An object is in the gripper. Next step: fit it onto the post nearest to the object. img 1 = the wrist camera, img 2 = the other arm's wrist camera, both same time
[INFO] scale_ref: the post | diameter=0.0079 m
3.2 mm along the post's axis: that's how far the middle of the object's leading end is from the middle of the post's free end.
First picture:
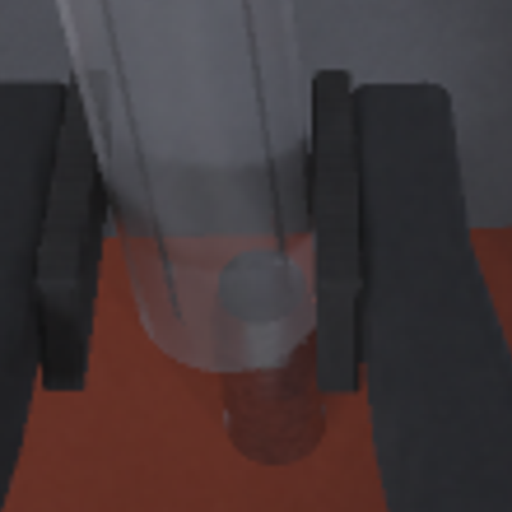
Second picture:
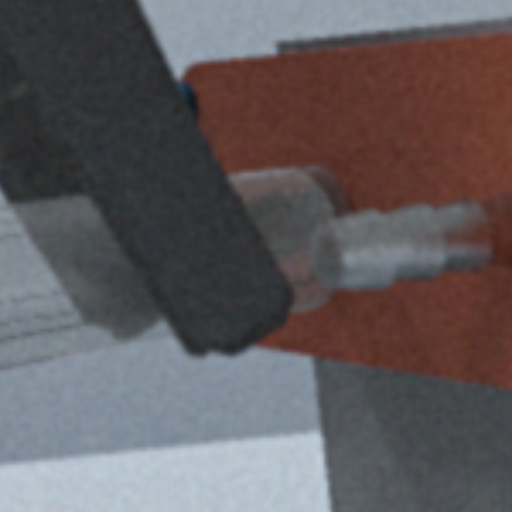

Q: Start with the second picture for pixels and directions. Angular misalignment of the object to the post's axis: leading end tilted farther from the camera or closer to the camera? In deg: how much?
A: farther, 2°

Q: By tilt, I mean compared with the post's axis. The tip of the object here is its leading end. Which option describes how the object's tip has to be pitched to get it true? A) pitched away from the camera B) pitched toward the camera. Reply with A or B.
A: B

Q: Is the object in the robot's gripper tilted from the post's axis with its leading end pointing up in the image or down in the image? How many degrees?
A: up, 1°

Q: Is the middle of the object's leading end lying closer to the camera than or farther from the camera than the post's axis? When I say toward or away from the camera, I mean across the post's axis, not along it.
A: closer

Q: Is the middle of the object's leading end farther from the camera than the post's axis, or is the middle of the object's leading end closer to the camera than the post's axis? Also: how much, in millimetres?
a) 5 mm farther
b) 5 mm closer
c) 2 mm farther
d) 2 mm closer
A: d
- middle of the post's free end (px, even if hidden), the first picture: [261, 285]
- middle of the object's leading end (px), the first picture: [231, 291]
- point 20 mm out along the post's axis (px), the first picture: [244, 129]
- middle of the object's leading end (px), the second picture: [303, 238]
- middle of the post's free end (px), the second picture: [326, 256]
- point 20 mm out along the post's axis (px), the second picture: [121, 287]
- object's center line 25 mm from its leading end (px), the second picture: [36, 282]
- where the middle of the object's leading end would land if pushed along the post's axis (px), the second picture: [334, 233]
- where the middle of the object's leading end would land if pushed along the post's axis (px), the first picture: [234, 314]
